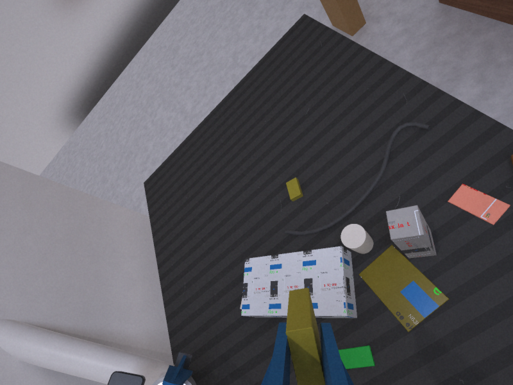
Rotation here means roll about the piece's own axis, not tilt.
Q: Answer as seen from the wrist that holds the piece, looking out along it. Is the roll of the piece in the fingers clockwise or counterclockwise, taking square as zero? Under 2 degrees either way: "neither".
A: Counterclockwise
